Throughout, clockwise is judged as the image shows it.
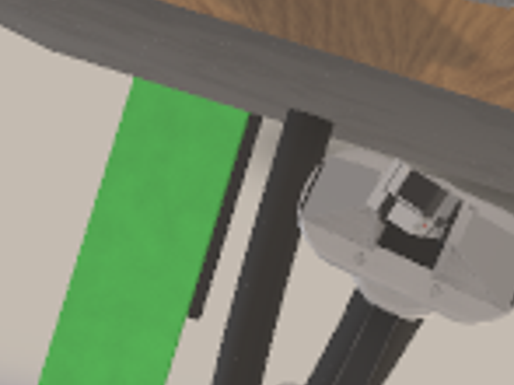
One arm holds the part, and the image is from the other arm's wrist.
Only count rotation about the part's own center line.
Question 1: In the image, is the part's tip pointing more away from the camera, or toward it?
toward
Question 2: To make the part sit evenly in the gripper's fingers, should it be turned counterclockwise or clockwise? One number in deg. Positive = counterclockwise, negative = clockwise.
9.9
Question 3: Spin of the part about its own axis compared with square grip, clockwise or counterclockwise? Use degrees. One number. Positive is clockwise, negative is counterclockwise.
9.9
